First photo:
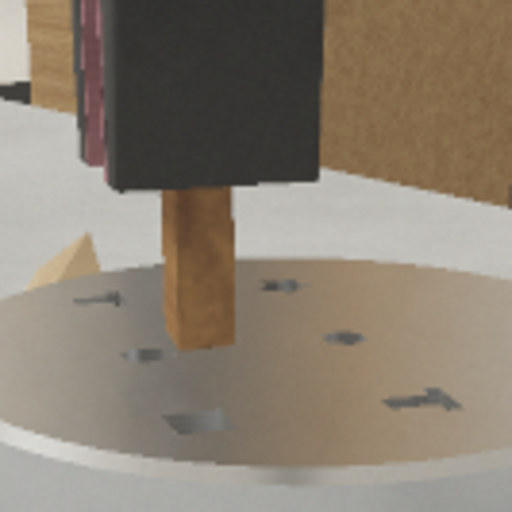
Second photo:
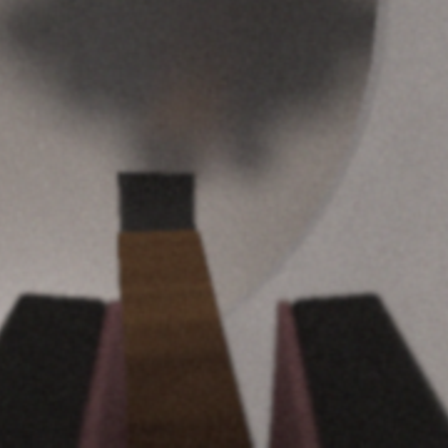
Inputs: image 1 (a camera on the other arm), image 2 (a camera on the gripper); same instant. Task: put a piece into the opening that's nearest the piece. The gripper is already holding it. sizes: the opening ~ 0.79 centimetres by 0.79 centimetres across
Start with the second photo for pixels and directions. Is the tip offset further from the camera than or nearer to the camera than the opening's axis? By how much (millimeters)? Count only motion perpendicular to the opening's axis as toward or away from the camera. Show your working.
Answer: The second photo: tip at [158, 261], opening at [157, 206]
The first photo: tip at [199, 338], opening at [199, 422]
Let g be the gap along the axis, d the offset away from the second photo's camera, and s the offset to the right in the second photo
s ≈ 0.7 mm
In the second photo it looks 5.1 mm out along the axis: 0.47 g + 0.88 d - 0.01 s = 5.1
In the first photo it looks 10.1 mm out along the axis: 0.95 g - 0.05 d - 0.32 s = 10.1
Solving: g = 10.9 mm, d = 0.0 mm
Final answer: 0.0 mm

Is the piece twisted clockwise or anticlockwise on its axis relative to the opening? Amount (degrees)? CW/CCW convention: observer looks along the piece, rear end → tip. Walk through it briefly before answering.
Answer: Across its tip, its midline runs from [123, 263] to [193, 259]
Matched to the opening, that would run from [123, 263] to [193, 259]
So it's rolled about 0°
Final answer: 0 degrees

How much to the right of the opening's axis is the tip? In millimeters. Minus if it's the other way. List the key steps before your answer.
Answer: Tip at [158, 261], opening at [157, 206]
Gap along the axis ≈ 10.9 mm
Pushed straight in, it lands at [164, 205]
Its miss has a component of 7.1 px to the right
Scale that way ≈ 9.91 px/mm
Offset = 7.1 / 9.91 = 0.7 mm
Final answer: +0.7

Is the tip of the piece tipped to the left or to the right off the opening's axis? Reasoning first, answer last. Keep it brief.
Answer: Tip at [158, 261]
20 mm back along its center line: [181, 421]
If it were straight, that would be at [143, 415]
The difference has a component of 38.7 px to the right
At about 15.68 px/mm, that's 38.7 / 15.68 = 2.5 mm
Its rear end leans asin(2.5 / 20) = 7° that way, so its tip points to the left
Final answer: left
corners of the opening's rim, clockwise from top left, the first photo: [161, 415], [221, 409], [238, 428], [177, 434]
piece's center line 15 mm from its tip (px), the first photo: [197, 220]
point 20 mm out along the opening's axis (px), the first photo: [196, 264]
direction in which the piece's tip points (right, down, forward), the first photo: [-0.01, 0.84, 0.55]
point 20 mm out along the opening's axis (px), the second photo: [143, 321]
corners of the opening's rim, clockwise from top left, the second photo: [116, 171], [195, 172], [196, 238], [119, 237]
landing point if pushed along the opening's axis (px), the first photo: [201, 423]
